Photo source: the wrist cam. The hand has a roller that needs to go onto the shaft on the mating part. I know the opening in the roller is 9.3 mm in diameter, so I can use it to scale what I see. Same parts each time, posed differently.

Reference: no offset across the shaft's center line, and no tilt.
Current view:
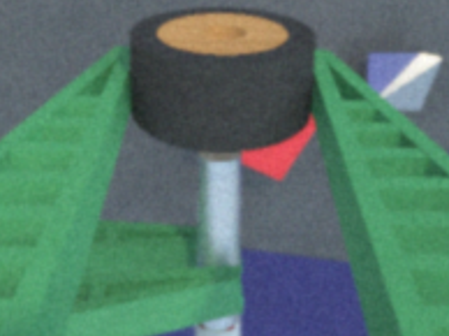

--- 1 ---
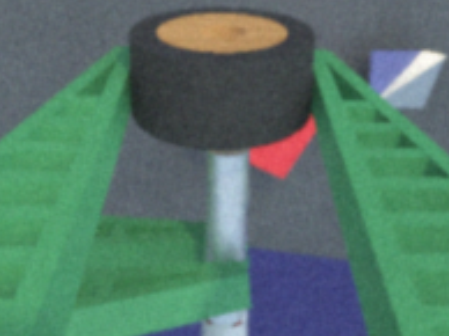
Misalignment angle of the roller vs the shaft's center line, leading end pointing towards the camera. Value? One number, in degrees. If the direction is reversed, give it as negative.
0.9
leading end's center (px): (221, 112)
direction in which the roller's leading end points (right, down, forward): [-0.01, 0.95, 0.32]
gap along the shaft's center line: 7.5 mm

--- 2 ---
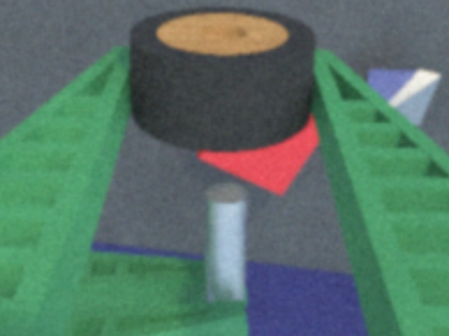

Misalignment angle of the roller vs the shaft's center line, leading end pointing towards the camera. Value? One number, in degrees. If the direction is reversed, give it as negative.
0.0
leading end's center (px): (221, 113)
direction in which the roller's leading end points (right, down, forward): [-0.02, 0.94, 0.34]
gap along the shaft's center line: 20.2 mm

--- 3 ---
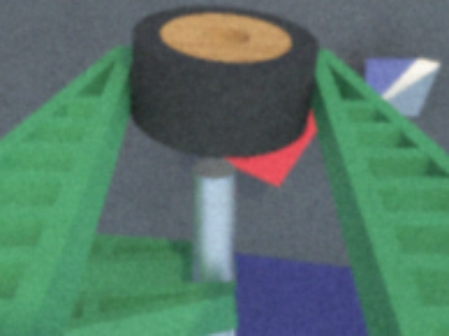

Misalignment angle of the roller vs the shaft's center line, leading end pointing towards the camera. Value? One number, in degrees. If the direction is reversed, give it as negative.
-2.7
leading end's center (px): (219, 115)
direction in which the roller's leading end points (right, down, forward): [-0.08, 0.92, 0.38]
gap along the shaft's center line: 11.3 mm

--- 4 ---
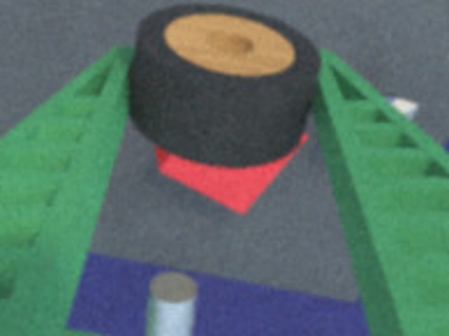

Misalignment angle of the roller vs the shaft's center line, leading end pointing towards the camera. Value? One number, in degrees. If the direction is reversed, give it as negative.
-5.0
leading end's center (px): (215, 117)
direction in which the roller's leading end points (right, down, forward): [-0.17, 0.88, 0.45]
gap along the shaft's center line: 26.4 mm

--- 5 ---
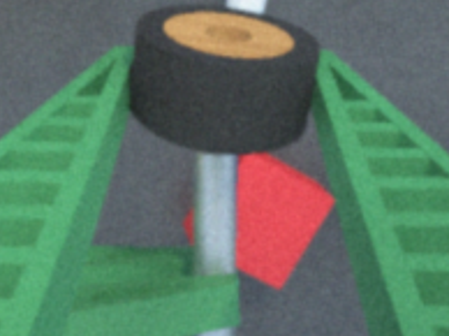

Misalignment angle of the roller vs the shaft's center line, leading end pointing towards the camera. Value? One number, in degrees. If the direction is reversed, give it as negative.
-13.2
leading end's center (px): (217, 113)
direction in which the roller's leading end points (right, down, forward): [-0.13, 0.93, 0.35]
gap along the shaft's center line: 7.6 mm

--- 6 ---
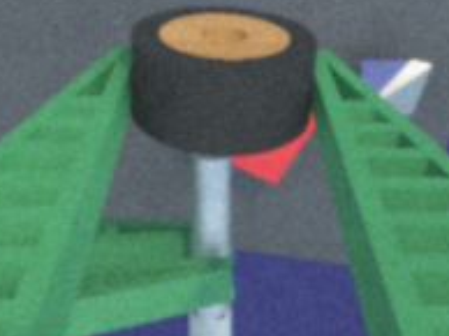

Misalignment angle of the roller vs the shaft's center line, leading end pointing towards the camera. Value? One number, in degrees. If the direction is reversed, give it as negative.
-2.2
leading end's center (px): (220, 114)
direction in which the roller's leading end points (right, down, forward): [-0.05, 0.93, 0.37]
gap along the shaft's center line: 13.8 mm

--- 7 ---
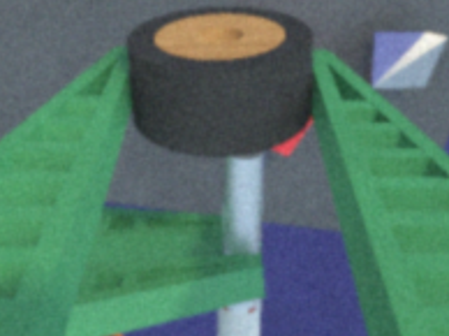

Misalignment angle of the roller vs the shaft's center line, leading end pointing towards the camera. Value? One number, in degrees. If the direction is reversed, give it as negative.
0.7
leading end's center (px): (222, 114)
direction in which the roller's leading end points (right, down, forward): [0.03, 0.93, 0.37]
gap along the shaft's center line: 12.5 mm
